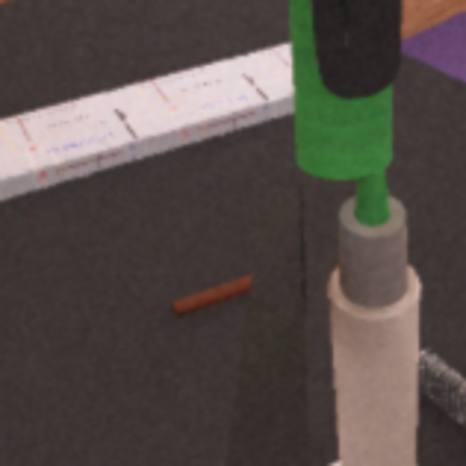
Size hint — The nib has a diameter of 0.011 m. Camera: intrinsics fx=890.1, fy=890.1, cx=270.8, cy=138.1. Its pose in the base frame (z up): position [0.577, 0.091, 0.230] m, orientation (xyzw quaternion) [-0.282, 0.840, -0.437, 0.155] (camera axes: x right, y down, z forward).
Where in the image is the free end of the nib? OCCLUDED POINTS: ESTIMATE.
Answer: (371, 163)
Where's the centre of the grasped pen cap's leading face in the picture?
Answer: (344, 158)
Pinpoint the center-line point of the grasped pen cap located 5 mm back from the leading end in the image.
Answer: (343, 126)
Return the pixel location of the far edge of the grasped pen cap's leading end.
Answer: (343, 137)
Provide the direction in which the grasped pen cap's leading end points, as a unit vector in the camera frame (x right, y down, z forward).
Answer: [0.06, 0.90, 0.44]
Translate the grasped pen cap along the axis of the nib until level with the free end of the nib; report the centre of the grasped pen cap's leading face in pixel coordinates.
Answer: (344, 165)
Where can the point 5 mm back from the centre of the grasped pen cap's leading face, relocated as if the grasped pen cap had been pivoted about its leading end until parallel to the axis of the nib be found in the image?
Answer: (342, 130)
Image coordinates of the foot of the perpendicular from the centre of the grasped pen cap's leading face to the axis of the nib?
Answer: (371, 155)
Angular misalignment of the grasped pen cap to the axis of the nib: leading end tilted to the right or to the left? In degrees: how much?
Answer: left, 1 deg
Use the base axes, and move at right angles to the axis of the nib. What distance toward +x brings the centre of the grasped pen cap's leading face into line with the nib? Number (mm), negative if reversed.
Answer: -3.0
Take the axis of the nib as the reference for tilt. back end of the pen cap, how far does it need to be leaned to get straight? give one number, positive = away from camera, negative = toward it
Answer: -11°
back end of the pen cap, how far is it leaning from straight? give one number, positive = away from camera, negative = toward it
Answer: +11°
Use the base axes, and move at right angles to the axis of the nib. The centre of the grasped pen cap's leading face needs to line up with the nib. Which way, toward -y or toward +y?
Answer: -y
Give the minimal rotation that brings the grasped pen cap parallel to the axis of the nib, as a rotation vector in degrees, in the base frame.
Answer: [-9, -5, 1]
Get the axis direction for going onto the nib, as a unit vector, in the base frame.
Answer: [-0.03, -0.07, -1.00]
